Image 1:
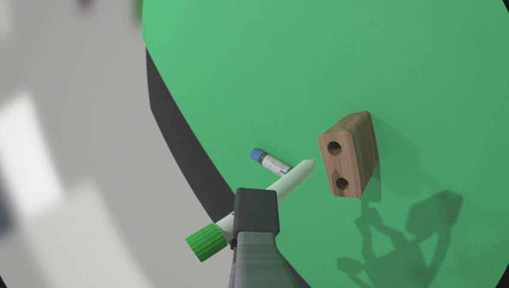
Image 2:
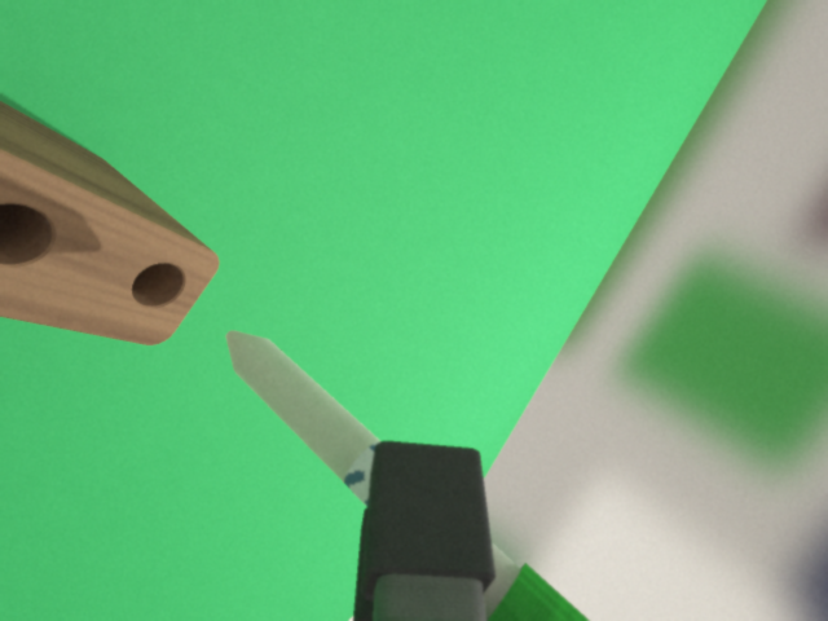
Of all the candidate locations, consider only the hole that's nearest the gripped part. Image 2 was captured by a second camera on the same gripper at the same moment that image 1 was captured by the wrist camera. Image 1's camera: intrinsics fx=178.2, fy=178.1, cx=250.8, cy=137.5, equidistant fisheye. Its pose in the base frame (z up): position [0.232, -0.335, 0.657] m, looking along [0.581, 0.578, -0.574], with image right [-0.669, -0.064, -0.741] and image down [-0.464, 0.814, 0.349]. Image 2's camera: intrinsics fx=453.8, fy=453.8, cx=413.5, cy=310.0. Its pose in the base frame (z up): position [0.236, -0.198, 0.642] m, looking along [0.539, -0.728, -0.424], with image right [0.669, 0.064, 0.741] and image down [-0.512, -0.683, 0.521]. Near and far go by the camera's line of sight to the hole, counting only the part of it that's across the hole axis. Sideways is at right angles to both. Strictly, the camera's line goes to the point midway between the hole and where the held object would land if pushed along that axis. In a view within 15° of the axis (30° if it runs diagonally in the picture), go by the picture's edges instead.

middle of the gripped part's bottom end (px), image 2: [230, 334]
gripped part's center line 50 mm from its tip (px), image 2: [415, 512]
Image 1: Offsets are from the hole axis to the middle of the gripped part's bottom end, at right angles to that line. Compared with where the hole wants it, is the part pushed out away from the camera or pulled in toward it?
Pushed out
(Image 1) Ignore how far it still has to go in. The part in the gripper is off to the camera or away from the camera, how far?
Away from the camera, 1 mm.
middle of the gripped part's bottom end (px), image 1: [314, 160]
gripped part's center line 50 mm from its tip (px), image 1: [250, 212]
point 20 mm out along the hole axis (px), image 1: [320, 162]
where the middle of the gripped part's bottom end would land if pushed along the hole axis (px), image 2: [173, 280]
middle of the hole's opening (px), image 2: [159, 285]
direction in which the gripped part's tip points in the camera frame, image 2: [-0.74, -0.52, 0.43]
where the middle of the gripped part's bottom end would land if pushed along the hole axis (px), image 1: [330, 146]
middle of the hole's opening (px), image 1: [334, 149]
